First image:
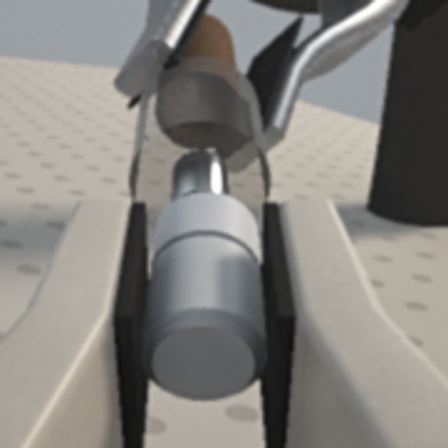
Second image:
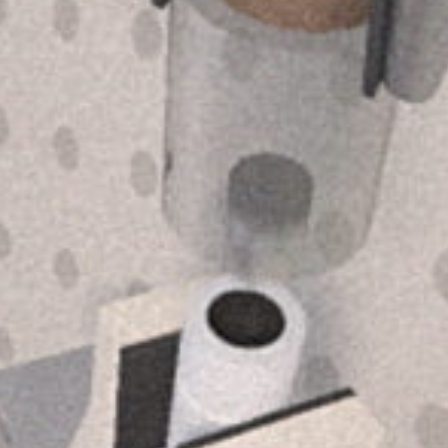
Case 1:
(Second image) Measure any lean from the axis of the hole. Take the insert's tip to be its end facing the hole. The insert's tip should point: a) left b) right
a
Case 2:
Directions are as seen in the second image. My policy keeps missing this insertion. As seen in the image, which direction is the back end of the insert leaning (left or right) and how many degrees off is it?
Left, 2.5 degrees
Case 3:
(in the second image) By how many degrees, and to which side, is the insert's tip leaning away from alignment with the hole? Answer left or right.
2.5 degrees, right
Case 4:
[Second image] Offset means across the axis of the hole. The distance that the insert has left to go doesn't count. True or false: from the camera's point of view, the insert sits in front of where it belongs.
False
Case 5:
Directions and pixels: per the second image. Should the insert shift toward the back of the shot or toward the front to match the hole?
Toward the front
